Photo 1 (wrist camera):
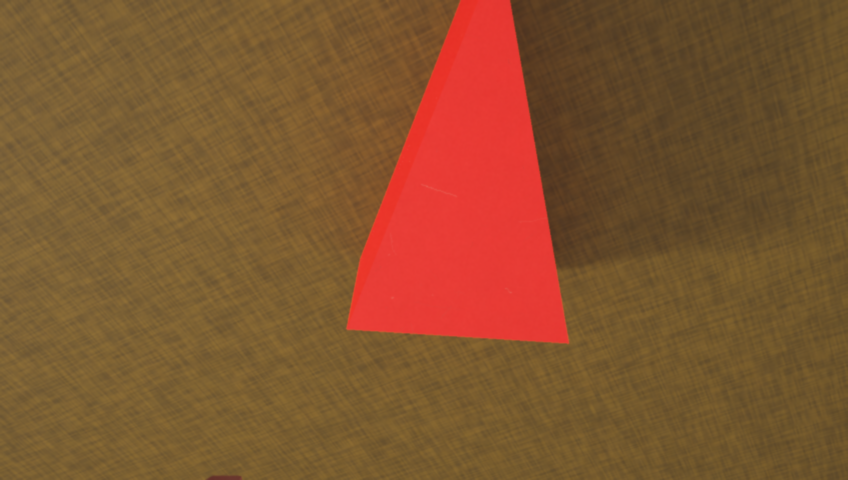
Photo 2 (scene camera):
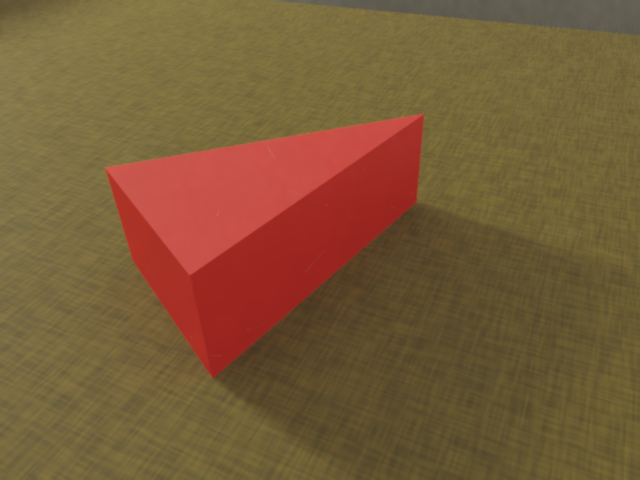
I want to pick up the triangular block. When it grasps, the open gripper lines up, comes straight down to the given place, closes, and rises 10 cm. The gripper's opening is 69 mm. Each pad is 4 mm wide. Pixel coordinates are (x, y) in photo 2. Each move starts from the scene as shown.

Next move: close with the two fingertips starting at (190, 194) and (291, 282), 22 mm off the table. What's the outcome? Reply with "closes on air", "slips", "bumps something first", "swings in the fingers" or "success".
success

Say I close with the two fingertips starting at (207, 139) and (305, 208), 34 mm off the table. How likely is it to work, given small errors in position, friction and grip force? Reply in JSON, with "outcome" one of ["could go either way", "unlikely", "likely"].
{"outcome": "unlikely"}

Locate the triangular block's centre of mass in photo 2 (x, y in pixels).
(258, 225)

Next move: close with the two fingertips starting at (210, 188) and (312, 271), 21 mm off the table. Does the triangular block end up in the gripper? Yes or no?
Yes

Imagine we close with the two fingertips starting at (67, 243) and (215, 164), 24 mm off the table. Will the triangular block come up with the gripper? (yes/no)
no

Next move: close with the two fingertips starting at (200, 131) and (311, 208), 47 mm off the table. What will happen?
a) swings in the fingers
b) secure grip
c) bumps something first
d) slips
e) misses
e

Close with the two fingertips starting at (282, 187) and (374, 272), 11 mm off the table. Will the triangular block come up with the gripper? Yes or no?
Yes

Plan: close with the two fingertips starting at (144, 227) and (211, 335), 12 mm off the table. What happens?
A finger hits the triangular block on the way in.

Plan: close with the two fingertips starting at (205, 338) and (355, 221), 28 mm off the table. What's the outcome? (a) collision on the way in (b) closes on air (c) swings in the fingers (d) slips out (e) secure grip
b
